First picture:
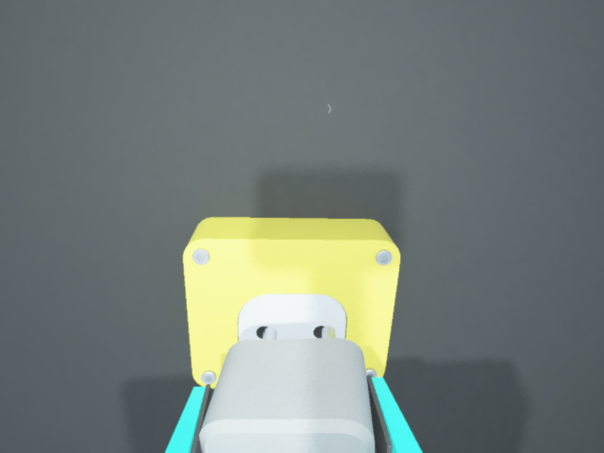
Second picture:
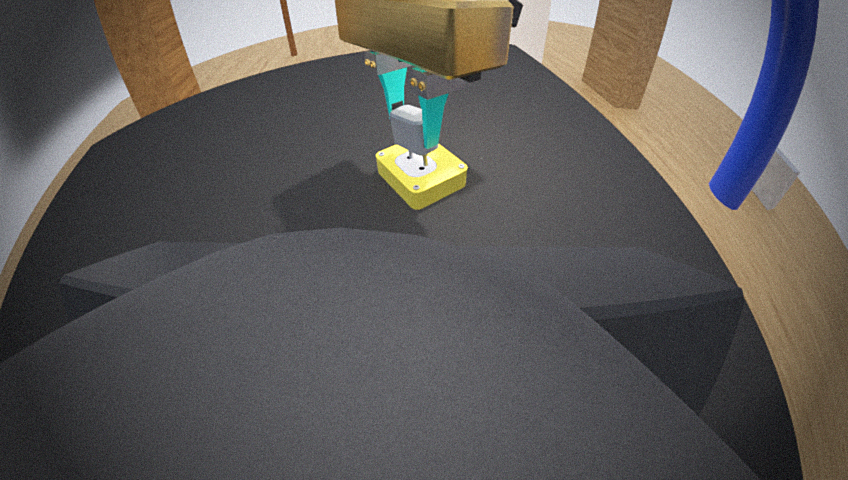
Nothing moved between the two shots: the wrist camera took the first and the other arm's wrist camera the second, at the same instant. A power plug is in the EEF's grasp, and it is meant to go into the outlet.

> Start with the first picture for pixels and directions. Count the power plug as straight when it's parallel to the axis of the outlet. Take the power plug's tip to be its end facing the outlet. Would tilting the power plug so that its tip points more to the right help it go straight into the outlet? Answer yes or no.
no
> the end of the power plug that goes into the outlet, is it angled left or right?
right
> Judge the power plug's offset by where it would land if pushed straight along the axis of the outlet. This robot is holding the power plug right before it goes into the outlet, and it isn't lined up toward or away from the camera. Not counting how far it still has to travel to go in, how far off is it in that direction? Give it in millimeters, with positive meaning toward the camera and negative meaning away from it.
+1.7 mm
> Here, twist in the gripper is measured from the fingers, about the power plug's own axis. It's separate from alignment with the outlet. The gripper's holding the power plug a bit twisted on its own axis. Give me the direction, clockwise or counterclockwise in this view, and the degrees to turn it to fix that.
Clockwise, 3°
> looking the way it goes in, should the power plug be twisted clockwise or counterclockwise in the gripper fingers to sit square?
clockwise
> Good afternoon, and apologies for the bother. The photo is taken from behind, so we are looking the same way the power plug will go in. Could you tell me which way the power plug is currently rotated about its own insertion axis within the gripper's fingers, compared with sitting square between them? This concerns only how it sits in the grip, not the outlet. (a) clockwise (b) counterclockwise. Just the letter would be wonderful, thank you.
b
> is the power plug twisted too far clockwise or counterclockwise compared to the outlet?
counterclockwise
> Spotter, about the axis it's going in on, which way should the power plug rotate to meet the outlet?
Clockwise
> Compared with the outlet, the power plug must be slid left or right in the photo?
Left
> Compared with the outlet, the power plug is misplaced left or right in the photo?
Right
